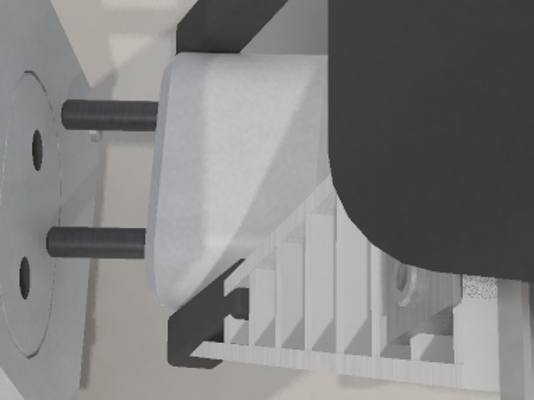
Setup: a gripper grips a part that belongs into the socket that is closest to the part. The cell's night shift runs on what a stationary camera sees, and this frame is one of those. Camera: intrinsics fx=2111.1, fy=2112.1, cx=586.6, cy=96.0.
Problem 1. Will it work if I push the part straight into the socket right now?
No. Tilt the part's back end 2.6 degrees toward the top of the picture, pivoting on its tip. Twist it 5.9 degrees clockwise, as seen from its back end. Move the part 5 mm toward the bottom of the picture and 10 mm nearer to the camera. Then slide it straight in.

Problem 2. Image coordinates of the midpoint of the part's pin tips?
(56, 177)

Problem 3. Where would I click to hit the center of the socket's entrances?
(31, 213)

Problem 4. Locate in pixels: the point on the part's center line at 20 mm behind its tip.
(197, 180)

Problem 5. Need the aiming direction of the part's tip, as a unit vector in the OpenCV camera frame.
[-1.00, -0.02, 0.01]

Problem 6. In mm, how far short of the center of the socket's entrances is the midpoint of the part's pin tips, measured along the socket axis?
1 mm

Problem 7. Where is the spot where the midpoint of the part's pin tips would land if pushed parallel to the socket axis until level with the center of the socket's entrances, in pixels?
(48, 177)
